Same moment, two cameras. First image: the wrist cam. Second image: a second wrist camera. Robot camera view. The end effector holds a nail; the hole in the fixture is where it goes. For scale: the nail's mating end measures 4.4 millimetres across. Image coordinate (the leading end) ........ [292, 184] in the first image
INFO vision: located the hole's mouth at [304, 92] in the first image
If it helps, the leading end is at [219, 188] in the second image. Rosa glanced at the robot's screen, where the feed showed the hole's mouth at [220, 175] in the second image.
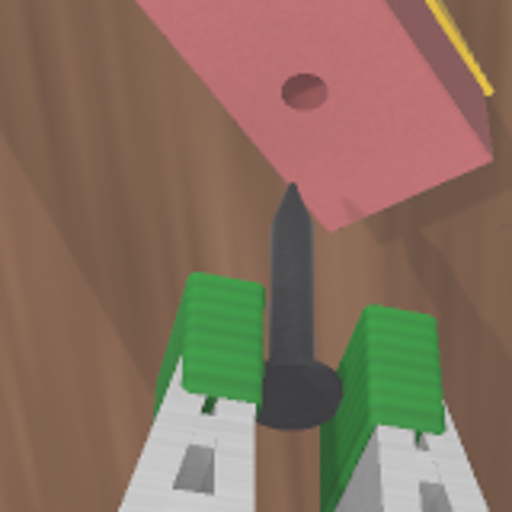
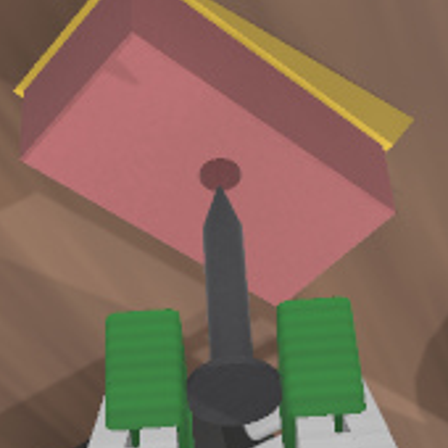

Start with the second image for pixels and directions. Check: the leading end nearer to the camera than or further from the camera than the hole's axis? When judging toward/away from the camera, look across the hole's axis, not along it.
Nearer
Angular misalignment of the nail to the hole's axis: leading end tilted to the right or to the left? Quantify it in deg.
0°
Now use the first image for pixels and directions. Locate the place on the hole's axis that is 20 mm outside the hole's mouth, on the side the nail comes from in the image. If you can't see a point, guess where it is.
[305, 218]
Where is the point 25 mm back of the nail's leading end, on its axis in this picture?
[291, 359]
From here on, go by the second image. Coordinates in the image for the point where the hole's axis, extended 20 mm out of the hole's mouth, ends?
[228, 297]
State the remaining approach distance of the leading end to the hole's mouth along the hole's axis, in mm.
9 mm
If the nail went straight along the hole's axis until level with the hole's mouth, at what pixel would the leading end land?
[215, 137]
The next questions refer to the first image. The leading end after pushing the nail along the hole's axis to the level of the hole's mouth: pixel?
[292, 131]
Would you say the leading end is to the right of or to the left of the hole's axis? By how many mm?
Left, 1 mm
